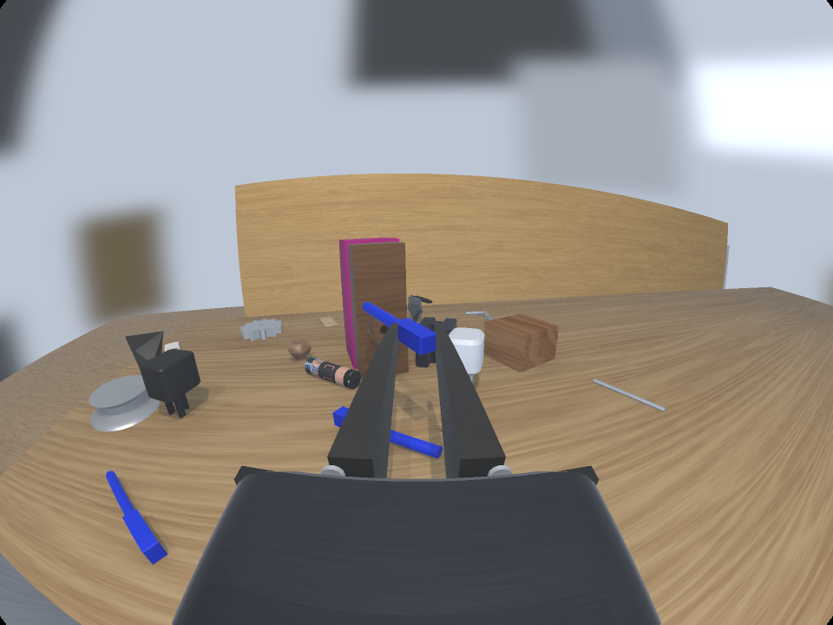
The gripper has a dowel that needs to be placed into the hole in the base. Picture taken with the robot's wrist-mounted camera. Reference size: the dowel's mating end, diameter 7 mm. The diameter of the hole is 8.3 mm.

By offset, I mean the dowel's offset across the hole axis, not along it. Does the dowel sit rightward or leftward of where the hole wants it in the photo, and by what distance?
Leftward, 14.8 mm
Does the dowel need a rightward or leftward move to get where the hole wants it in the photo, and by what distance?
Rightward, 14.8 mm
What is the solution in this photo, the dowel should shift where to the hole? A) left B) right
B
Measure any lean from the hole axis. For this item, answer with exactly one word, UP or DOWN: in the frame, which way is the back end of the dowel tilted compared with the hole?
DOWN
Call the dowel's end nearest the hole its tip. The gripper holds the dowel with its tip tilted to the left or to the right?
The tip is tilted to the left.
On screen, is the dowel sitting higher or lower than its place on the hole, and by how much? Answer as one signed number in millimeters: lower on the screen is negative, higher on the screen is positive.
+21.1 mm
